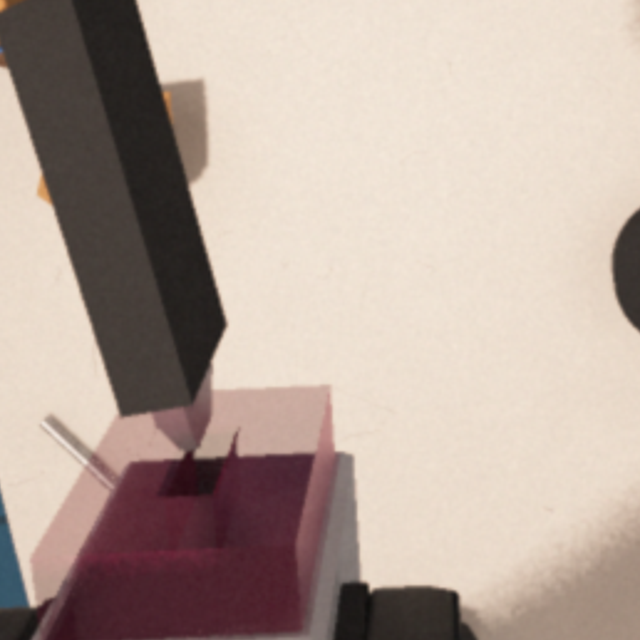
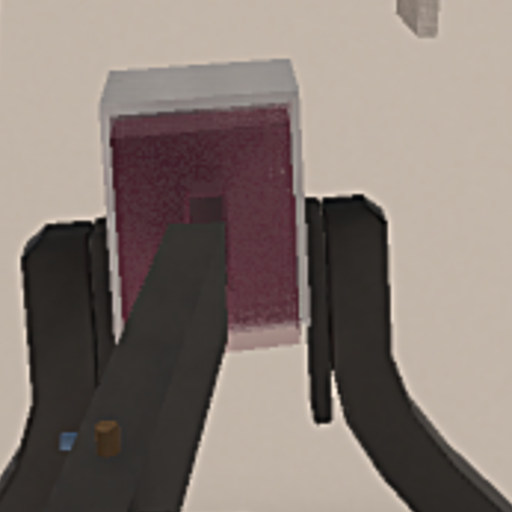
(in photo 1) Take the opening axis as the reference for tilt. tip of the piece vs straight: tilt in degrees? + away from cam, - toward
+2°

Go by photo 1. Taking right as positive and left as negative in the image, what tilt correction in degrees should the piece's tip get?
-10°

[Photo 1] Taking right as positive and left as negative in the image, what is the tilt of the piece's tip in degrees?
10°

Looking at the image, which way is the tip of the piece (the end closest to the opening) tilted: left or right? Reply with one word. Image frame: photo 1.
right
